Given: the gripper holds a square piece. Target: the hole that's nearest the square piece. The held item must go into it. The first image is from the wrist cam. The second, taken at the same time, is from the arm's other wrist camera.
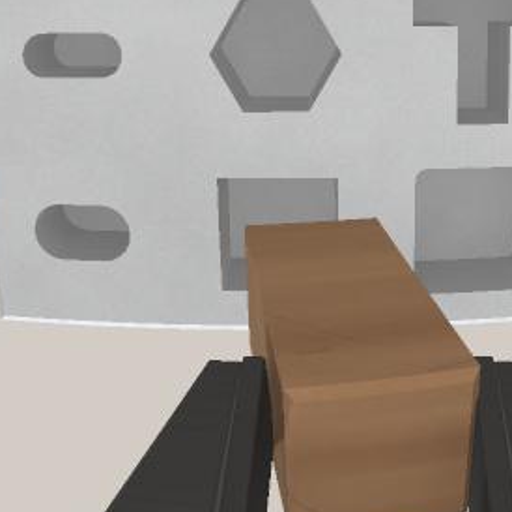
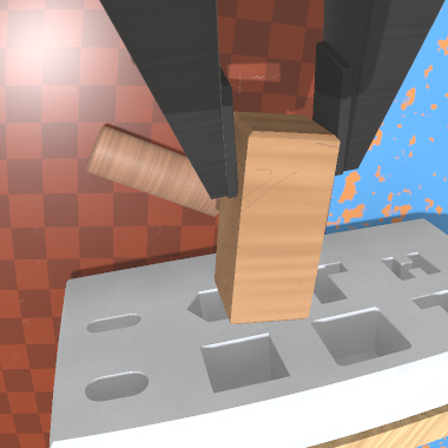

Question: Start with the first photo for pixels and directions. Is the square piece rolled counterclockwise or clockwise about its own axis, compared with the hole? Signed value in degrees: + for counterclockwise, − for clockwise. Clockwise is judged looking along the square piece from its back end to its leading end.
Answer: 0
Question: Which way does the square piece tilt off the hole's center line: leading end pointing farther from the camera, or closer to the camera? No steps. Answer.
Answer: closer
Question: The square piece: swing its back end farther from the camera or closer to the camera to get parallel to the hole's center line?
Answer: closer
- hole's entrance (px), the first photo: (278,236)
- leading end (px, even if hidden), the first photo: (310,279)
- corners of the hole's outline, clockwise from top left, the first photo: (216,178), (337,177), (338,290), (222,290)
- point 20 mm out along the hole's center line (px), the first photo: (273,277)
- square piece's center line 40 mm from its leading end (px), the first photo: (370,428)
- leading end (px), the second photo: (259,301)
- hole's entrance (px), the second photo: (242,361)
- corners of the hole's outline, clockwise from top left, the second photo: (199,346), (268,332), (290,376), (213,393)
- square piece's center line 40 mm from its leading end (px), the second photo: (278,150)
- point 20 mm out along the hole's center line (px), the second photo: (236,300)
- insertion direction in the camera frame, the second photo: [0.04, 0.88, 0.47]
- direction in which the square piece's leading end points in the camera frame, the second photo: [-0.12, 0.87, 0.48]
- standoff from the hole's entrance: 1.88 cm
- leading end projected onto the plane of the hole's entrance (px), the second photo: (263,358)
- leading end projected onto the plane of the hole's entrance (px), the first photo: (310,240)
